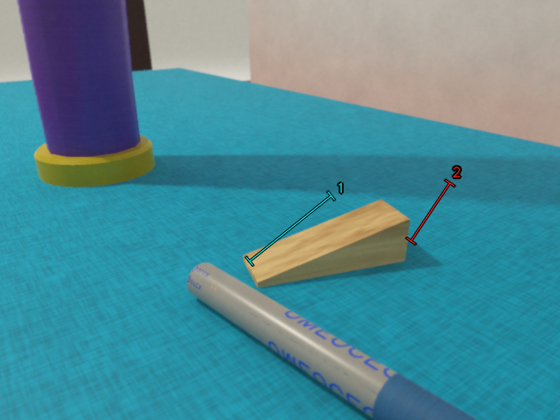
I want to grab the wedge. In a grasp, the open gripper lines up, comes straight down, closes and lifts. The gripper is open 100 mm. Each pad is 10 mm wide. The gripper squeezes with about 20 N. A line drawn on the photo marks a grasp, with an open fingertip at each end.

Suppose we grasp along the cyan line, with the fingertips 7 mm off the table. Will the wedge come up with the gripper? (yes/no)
no
